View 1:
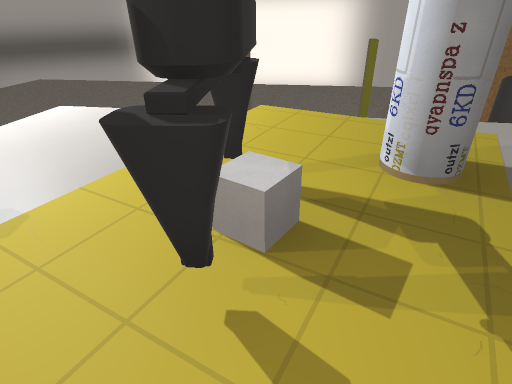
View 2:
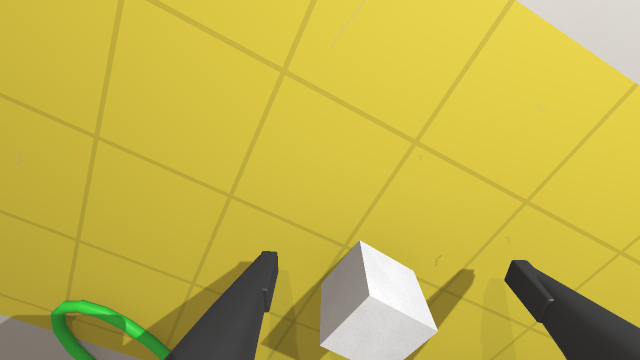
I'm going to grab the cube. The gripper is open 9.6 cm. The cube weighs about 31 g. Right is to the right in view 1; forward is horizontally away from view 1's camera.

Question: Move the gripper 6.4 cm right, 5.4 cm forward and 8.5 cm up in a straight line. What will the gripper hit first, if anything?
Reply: Nothing
